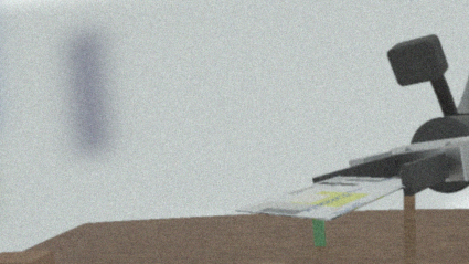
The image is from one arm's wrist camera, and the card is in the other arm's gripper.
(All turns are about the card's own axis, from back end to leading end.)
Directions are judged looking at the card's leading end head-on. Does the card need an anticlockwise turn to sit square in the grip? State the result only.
Yes
